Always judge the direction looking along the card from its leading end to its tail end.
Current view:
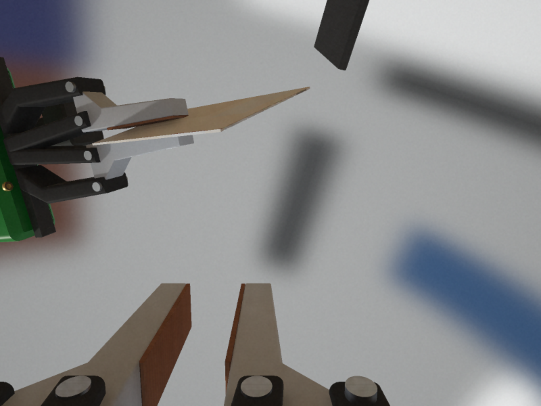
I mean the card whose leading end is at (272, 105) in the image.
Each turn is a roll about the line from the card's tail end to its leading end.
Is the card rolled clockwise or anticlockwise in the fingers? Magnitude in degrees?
12° anticlockwise
